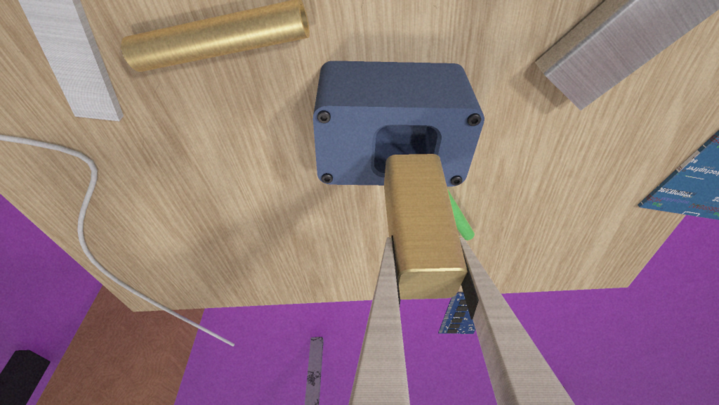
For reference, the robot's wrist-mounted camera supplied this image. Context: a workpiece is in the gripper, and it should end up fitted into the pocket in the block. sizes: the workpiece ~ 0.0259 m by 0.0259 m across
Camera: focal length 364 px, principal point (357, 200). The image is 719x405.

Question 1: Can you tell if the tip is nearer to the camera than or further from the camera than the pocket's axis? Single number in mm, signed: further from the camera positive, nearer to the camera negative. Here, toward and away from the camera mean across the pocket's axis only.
1.2
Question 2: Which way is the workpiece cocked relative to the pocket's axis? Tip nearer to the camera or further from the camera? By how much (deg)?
6° nearer
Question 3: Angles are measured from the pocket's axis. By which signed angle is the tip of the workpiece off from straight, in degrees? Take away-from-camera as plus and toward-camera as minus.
-6°
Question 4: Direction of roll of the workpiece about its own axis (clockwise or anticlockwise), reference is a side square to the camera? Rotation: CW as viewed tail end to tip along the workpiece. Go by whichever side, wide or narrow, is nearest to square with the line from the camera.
clockwise
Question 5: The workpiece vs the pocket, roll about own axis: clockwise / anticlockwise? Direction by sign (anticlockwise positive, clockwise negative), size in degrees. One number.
1
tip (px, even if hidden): (410, 172)
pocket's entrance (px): (405, 153)
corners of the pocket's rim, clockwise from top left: (376, 127), (440, 128), (430, 176), (373, 175)
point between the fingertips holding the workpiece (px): (423, 244)
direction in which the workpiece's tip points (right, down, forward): [-0.03, -0.78, 0.63]
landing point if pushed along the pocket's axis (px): (408, 154)
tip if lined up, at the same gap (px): (407, 170)
